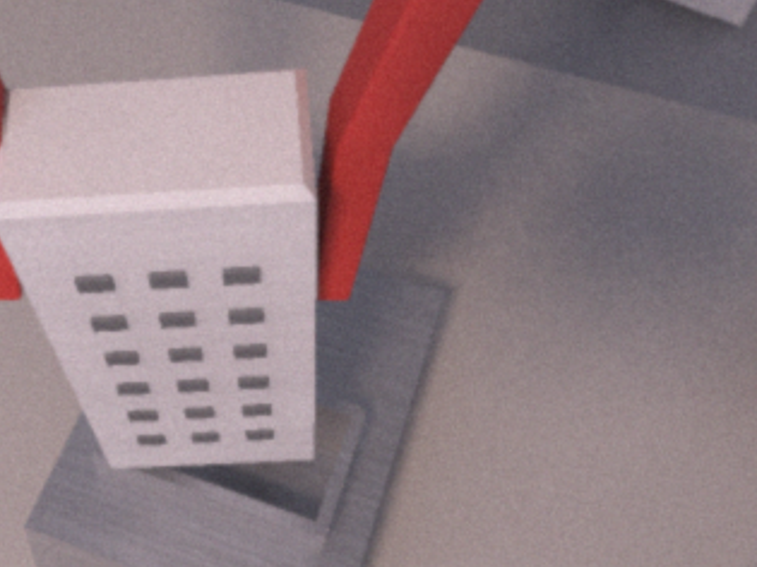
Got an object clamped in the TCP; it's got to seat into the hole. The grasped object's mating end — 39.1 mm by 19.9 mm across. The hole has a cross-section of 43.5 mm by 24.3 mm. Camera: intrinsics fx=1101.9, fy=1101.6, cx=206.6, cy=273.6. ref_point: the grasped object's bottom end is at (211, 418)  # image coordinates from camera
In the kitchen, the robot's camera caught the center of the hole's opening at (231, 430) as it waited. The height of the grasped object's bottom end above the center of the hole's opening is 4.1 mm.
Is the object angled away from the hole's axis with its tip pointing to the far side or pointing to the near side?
far side
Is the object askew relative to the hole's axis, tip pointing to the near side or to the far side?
far side
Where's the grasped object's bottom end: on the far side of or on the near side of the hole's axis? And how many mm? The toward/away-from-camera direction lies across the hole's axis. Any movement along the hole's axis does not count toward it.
0.3 mm to the far side
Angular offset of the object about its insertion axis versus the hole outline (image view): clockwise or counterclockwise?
counterclockwise
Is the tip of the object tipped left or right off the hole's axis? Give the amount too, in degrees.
6° right
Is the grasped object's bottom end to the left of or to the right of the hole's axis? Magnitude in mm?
4.1 mm left
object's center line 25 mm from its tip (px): (200, 367)
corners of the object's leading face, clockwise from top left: (122, 383), (300, 374), (305, 454), (120, 463)
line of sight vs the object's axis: 22°
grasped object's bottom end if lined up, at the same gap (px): (232, 421)
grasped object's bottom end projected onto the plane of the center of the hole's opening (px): (211, 427)
